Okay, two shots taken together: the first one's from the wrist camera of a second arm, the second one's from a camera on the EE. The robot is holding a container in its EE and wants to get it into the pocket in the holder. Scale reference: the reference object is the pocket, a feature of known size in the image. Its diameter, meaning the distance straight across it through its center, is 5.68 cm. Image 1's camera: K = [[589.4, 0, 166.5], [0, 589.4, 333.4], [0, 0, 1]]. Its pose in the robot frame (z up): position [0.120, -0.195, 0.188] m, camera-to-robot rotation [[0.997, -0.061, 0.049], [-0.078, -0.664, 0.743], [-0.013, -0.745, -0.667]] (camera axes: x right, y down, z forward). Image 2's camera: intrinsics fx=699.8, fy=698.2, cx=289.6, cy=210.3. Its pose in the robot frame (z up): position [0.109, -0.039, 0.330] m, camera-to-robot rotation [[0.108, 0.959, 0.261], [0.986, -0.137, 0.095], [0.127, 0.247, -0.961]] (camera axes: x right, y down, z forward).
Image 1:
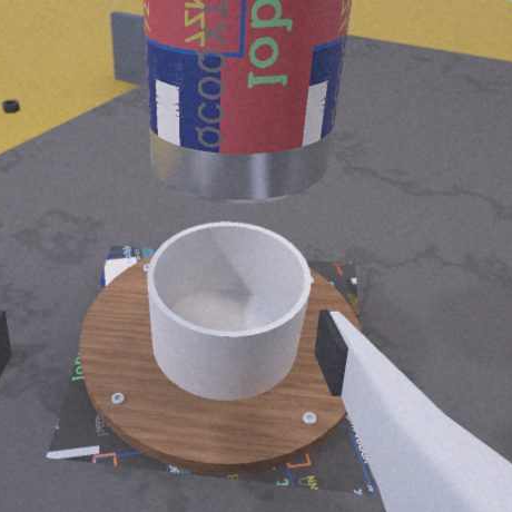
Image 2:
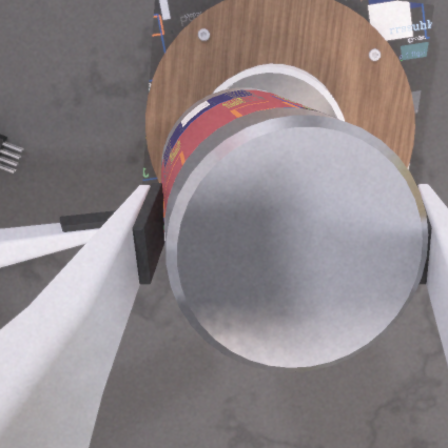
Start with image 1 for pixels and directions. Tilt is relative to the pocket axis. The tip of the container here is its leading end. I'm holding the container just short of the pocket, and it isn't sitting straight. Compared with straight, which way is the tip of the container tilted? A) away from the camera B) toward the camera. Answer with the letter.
B

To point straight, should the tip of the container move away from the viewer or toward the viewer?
away

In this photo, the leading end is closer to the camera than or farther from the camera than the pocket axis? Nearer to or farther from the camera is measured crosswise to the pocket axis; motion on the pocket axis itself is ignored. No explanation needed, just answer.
Closer

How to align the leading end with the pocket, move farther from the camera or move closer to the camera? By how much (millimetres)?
Farther, 7 mm
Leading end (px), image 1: (238, 167)
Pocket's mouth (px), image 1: (228, 274)
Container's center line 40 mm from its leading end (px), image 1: (244, 20)
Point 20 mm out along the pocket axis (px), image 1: (230, 233)
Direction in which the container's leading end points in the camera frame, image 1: [0.03, 0.78, 0.62]
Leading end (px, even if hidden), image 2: (242, 168)
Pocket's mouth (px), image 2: (271, 145)
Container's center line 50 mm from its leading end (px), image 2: (266, 200)
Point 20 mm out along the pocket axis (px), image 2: (269, 152)
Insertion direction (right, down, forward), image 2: [0.01, -0.23, 0.97]
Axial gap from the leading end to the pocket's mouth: 52 mm
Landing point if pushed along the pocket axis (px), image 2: (252, 146)
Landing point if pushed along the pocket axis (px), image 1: (230, 288)
